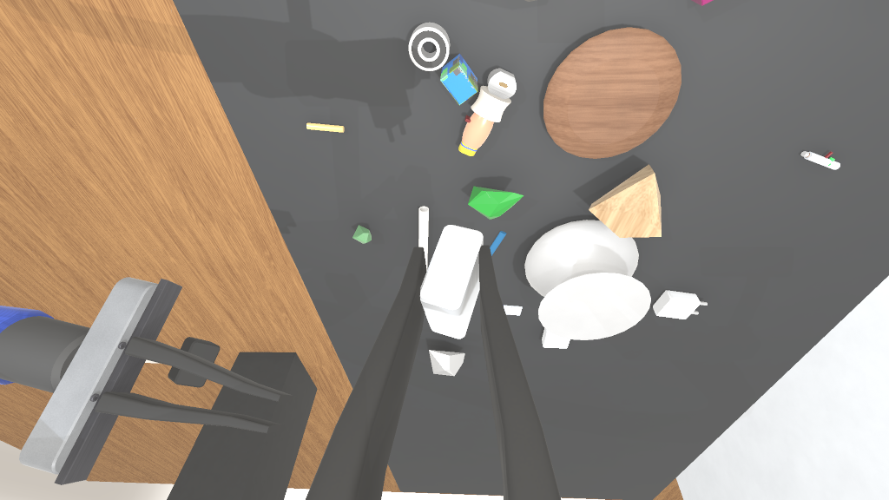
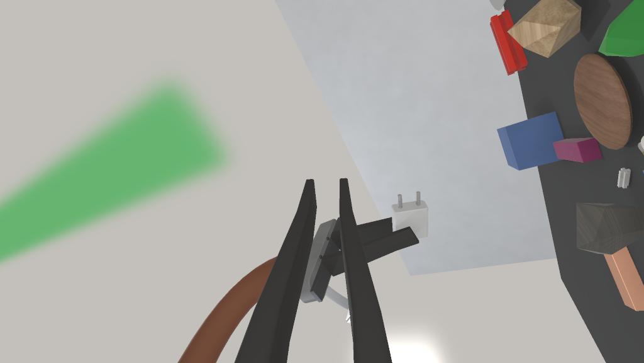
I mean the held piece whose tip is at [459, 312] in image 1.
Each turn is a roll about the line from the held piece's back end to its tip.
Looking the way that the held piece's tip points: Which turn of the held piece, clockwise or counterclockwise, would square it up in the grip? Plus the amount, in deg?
Counterclockwise, 17°
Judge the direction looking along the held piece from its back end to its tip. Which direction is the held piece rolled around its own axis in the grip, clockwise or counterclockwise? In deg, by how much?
Clockwise, 17°
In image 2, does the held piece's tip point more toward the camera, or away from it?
Toward
